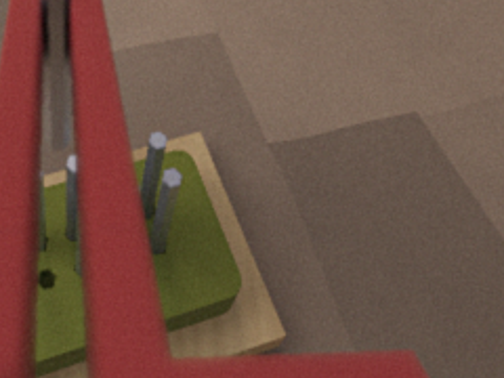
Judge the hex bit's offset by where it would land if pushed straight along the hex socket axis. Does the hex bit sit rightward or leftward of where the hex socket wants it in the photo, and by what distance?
Rightward, 3 mm

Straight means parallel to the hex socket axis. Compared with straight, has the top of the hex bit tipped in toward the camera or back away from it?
It has tipped 4 degrees back away from the camera.

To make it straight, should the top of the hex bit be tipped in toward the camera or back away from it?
It should be tipped 4 degrees in toward the camera.

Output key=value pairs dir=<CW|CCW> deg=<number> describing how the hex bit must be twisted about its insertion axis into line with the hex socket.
dir=CCW deg=15

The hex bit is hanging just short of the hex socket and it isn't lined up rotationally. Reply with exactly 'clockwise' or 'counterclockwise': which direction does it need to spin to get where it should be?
counterclockwise
